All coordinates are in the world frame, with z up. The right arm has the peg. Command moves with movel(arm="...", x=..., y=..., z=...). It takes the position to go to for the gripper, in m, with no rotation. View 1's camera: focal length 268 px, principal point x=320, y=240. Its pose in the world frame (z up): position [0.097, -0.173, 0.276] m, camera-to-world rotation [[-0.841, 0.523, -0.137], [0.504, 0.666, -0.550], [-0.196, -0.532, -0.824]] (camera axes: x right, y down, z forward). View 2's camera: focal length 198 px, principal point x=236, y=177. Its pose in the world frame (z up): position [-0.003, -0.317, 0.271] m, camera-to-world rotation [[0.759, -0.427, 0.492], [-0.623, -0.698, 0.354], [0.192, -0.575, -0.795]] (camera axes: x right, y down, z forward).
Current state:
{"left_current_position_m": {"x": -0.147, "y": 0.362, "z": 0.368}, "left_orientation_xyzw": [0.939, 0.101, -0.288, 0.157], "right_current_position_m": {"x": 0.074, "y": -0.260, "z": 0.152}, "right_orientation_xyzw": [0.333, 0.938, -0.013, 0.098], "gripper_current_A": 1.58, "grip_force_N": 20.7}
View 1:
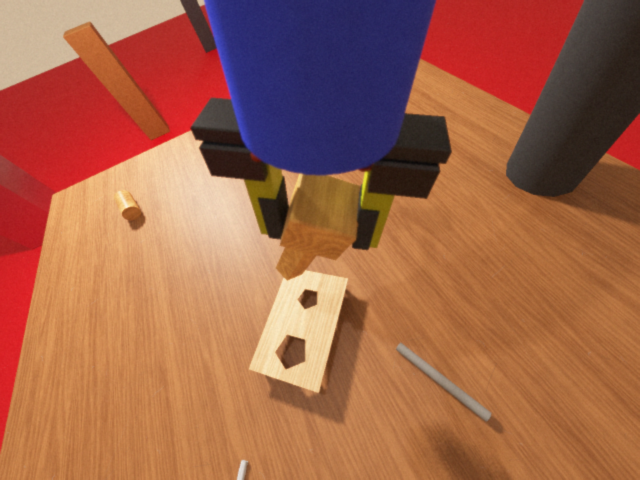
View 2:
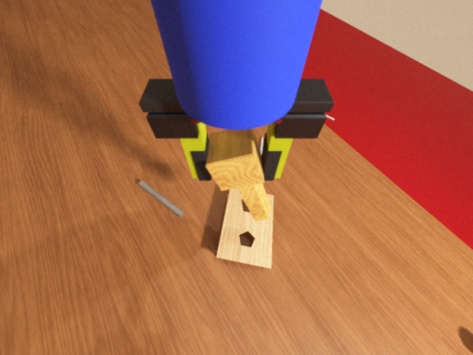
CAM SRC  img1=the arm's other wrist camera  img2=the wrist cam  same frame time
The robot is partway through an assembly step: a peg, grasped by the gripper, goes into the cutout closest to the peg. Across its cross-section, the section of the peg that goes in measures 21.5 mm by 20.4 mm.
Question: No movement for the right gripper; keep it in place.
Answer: movel(arm="right", x=0.074, y=-0.260, z=0.152)

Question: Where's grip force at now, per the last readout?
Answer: 20.7 N
